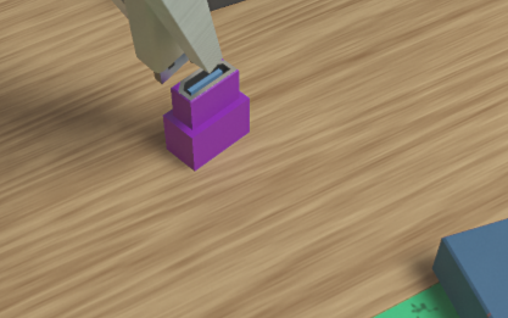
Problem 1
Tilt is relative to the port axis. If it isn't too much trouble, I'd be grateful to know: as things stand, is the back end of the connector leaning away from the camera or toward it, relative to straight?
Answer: Toward

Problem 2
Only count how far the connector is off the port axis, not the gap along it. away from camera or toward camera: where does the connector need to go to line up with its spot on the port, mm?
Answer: toward camera, 2.2 mm

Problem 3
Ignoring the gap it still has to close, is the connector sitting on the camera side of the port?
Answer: No

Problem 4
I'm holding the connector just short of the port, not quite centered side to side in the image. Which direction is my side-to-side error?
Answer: Leftward.
